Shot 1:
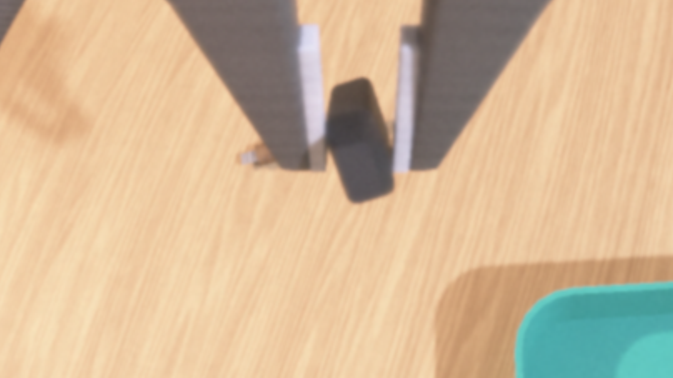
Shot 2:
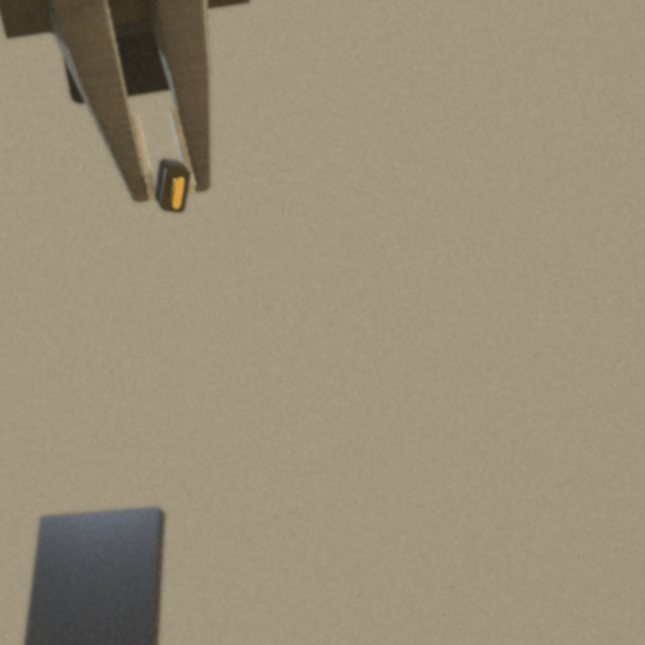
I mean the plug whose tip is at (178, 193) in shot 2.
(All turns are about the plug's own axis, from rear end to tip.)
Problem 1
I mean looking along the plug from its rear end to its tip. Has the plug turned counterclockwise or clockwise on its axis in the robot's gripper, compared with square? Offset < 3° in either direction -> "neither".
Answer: Counterclockwise

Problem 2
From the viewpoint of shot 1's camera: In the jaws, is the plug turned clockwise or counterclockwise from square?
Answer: Counterclockwise

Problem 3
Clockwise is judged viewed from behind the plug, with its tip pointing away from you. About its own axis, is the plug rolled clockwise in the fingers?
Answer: No

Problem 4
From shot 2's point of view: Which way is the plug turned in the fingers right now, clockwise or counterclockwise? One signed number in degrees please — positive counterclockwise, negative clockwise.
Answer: -17.9
